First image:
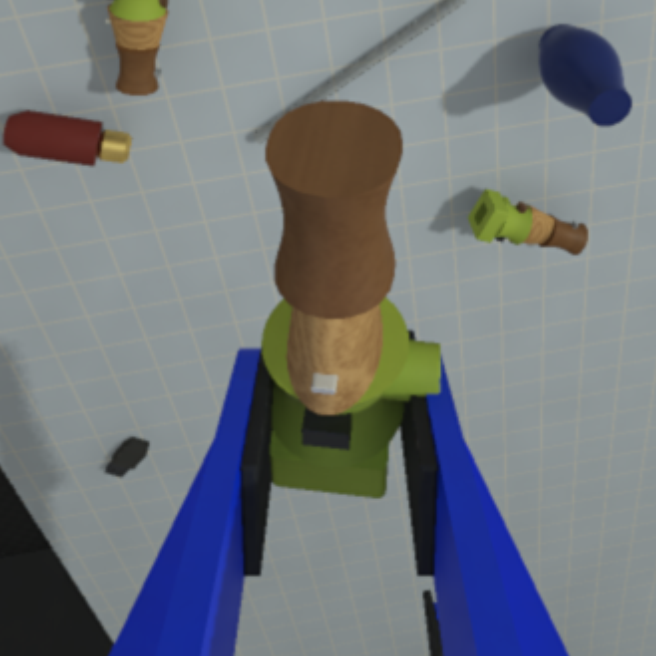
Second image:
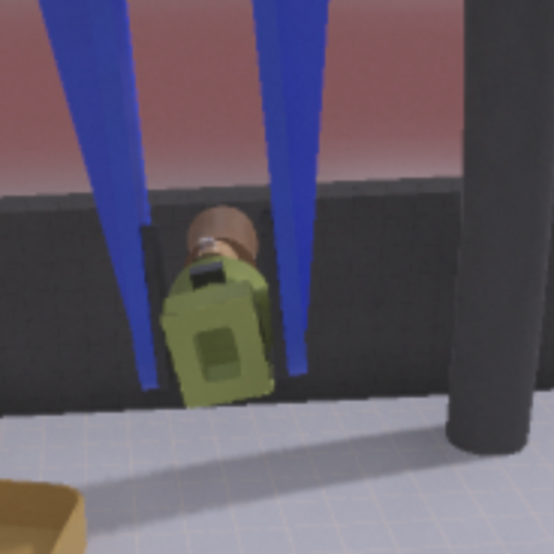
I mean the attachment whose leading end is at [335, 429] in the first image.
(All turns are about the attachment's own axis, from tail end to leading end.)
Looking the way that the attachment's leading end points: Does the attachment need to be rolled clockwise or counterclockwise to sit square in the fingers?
Counterclockwise
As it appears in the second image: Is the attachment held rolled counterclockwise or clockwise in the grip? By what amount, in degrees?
7 degrees counterclockwise
